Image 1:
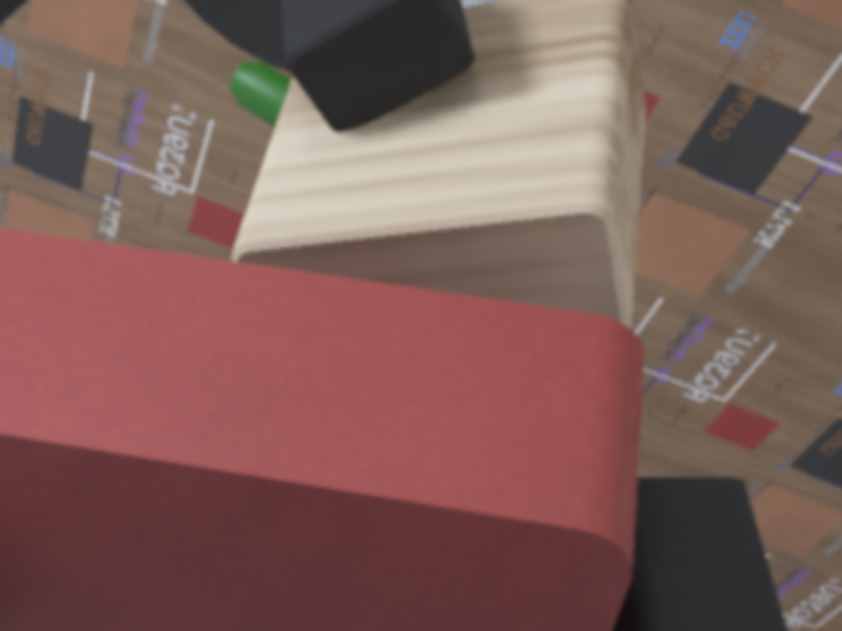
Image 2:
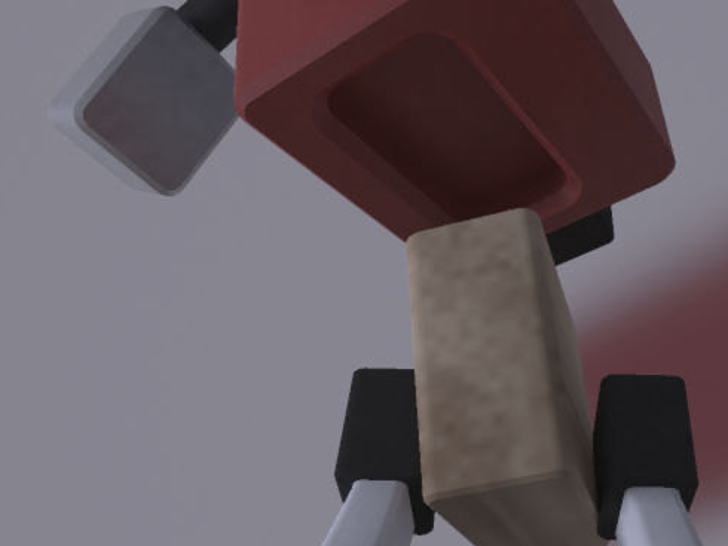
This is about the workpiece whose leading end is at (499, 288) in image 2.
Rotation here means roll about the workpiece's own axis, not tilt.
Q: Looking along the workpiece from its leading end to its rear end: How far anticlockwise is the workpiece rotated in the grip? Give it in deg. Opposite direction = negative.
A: -13
